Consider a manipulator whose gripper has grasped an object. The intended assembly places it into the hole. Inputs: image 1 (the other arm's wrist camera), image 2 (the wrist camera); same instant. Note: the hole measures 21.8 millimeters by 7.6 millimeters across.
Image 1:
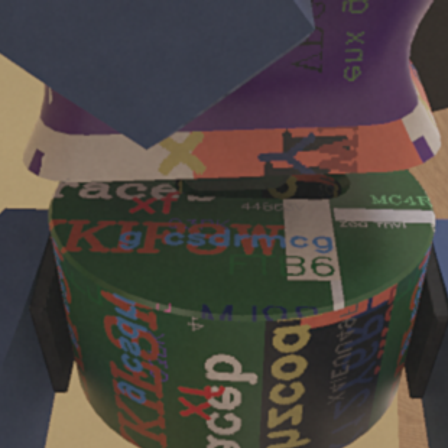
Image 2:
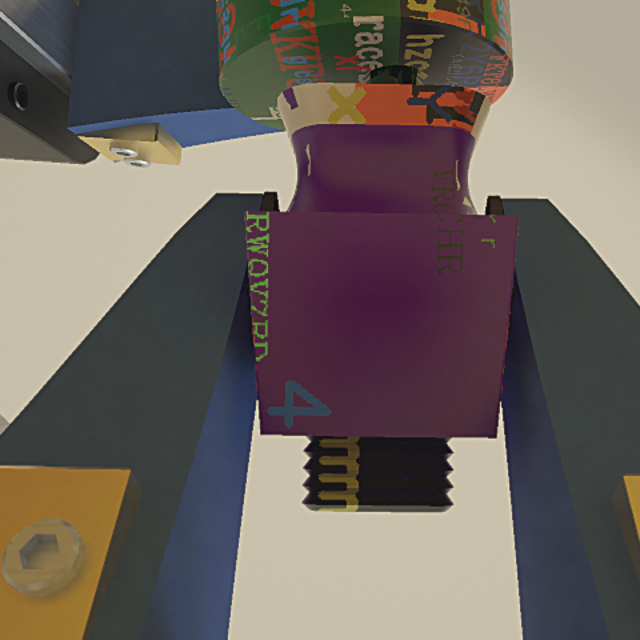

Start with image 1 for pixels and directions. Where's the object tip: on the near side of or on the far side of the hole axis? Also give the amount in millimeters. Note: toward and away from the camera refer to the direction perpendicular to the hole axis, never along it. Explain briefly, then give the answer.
Image 1: tip at (237, 180), hole at (259, 179)
Image 2: tip at (384, 93), hole at (393, 95)
Let g be the gap along the axis, d the offset away from image 1's camera, and s the offset to the right in image 1
s ≈ -2.8 mm
In image 1 it looks -0.2 mm out along the axis: 0.87 g + 0.48 d + 0.01 s = -0.2
In image 2 it looks -1.4 mm across the axis (right is positive): 1.0 d - 0.05 s = -1.4
Solving: g = 0.7 mm, d = -1.5 mm
=> 1.5 mm to the near side
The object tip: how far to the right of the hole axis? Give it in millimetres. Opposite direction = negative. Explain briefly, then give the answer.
Tip at (237, 180), hole at (259, 179)
Gap along the axis ≈ 0.6 mm
Pushed straight in, it lands at (237, 185)
Its miss has a component of 21.6 px left
Scale that way ≈ 7.78 px/mm
Offset = 21.6 / 7.78 = 2.8 mm
=> -2.8
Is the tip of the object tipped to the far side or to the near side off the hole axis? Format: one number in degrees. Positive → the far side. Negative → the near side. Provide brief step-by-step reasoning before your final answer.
If it were straight, the object would be seen about 61° from end-on
It's seen about 57° from end-on
Its back end leans 61 - 57 = 4° to the near side, so its tip points to the far side
=> 4
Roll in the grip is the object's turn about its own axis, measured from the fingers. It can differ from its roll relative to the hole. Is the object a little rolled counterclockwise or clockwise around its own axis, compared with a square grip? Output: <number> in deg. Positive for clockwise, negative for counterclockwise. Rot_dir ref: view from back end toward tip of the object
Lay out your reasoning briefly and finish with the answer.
Across its tip, its midline runs from (189, 182) to (285, 179)
Square in the fingers, that would run from (189, 182) to (285, 179)
So it's rolled about 0°
=> 0
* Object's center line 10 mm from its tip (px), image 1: (232, 107)
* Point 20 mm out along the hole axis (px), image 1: (264, 17)
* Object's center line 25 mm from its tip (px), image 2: (381, 242)
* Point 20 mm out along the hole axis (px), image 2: (398, 213)
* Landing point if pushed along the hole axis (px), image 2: (384, 89)
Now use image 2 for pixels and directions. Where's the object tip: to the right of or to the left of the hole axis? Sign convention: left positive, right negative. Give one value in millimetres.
1.5
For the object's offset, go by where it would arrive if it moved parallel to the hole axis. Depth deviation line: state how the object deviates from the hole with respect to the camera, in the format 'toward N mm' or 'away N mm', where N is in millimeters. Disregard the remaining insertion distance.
toward 2.8 mm
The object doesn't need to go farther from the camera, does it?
Yes, it does.
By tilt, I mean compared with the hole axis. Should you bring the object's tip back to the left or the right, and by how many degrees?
The left, 3°
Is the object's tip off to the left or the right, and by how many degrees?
The right, 3°
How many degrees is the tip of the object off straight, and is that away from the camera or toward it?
4°, away from the camera
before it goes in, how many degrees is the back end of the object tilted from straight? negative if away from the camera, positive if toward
+4°
